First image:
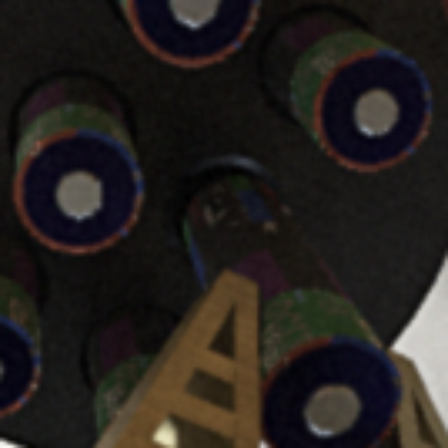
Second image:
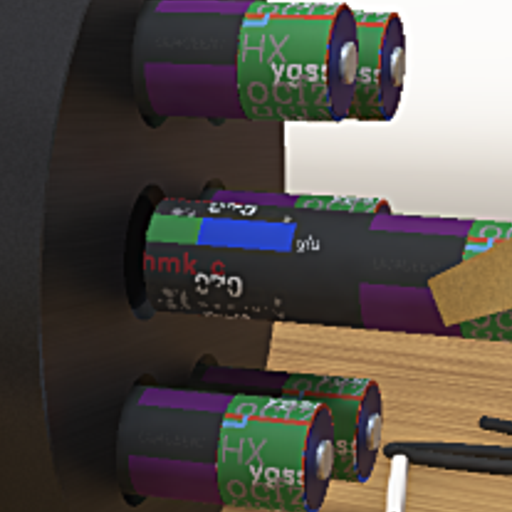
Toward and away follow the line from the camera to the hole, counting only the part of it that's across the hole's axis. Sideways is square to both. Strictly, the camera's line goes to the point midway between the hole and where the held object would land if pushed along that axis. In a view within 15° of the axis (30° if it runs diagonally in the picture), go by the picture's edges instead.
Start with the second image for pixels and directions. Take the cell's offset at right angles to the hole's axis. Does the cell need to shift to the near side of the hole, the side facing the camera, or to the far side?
far

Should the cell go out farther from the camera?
Yes

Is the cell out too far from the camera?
No
